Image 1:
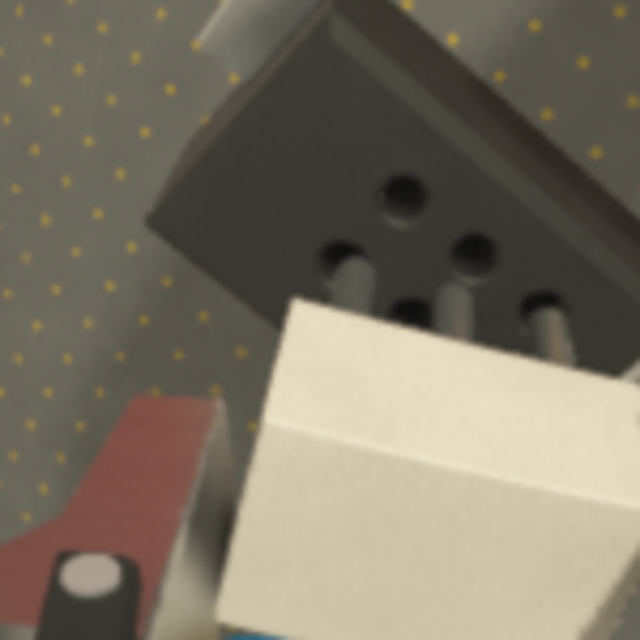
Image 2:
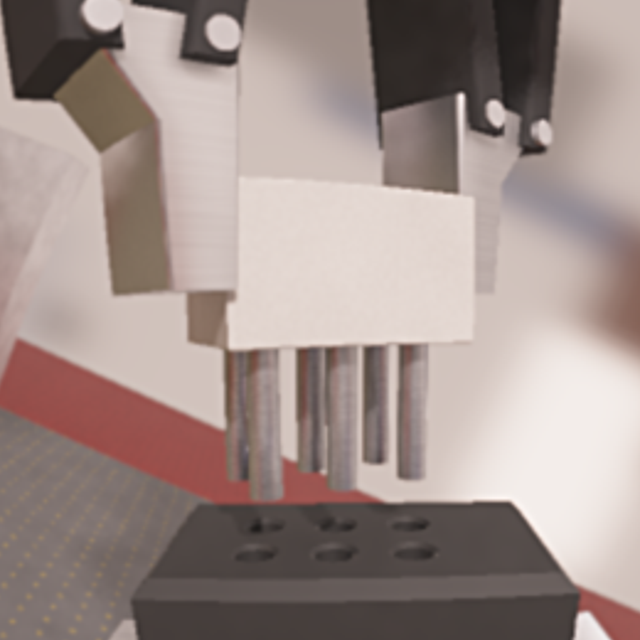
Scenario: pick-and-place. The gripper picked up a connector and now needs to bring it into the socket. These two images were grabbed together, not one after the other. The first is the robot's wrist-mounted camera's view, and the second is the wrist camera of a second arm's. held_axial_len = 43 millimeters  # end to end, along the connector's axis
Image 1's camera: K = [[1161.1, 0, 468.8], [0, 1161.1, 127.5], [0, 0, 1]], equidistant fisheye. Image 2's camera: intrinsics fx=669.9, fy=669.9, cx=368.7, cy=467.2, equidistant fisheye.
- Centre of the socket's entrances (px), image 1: [443, 290]
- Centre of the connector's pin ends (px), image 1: [438, 342]
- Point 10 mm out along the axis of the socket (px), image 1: [444, 326]
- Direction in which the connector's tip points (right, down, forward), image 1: [-0.02, -0.33, 0.95]
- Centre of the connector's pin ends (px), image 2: [326, 477]
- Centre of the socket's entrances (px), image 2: [335, 537]
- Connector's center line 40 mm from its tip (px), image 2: [324, 219]
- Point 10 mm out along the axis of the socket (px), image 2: [333, 476]
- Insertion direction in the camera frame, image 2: [0.01, 0.96, 0.26]
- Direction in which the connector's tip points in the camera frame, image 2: [0.00, 0.97, 0.24]
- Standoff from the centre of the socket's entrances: 9 mm
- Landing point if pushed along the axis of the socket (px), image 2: [327, 532]
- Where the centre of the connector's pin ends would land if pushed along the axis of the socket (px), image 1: [437, 308]
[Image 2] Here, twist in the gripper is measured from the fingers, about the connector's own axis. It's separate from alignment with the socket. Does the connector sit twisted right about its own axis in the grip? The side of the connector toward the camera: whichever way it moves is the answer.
No
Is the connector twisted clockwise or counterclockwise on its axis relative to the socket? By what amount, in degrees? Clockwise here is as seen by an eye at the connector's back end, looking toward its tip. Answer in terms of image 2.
Counterclockwise, 26.1°
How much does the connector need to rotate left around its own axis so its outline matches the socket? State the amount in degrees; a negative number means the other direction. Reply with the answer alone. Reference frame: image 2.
26.1
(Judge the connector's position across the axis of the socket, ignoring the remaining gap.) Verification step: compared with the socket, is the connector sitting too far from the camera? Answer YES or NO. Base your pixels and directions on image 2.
YES
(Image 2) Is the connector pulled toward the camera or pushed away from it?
pushed
